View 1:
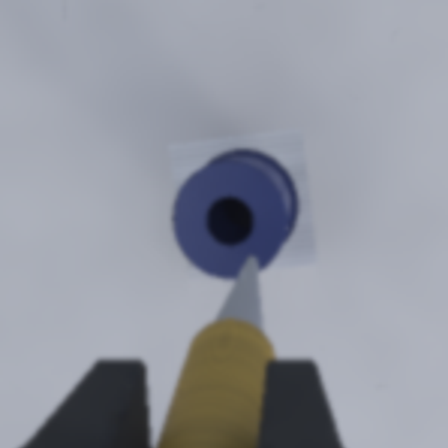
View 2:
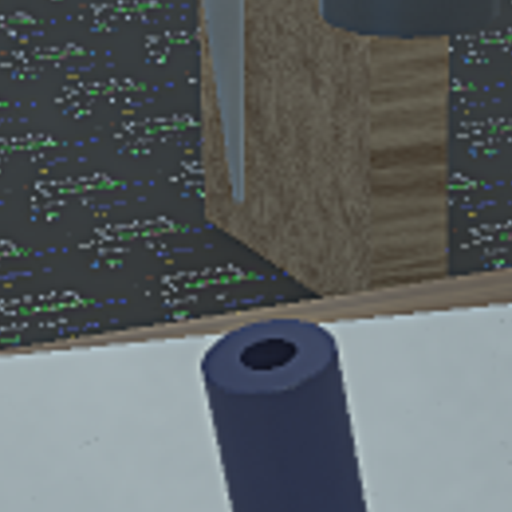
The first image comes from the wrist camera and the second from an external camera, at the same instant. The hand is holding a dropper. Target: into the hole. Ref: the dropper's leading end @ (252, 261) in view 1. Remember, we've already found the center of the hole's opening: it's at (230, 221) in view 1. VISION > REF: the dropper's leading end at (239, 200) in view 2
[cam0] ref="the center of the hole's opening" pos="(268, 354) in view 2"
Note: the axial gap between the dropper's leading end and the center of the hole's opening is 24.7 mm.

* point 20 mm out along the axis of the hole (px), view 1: (222, 229)
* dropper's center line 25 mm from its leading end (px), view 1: (243, 303)
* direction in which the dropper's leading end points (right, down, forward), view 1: [0.00, -0.43, 0.90]
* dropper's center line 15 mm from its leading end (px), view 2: (232, 112)
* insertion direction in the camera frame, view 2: [0.14, 0.76, 0.63]
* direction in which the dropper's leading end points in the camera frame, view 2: [0.04, 0.83, 0.56]
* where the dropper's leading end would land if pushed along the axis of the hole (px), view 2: (265, 331)
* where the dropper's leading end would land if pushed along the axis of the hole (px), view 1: (258, 247)
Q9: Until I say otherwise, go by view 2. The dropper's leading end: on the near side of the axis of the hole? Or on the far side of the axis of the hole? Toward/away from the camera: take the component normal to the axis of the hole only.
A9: far side
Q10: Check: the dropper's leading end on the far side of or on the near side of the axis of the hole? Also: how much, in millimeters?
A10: far side, 7 mm
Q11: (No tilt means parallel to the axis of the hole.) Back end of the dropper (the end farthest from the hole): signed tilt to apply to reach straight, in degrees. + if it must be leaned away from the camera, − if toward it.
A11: -4.8°
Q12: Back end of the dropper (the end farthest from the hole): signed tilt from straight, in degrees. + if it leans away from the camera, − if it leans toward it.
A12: 4.8°
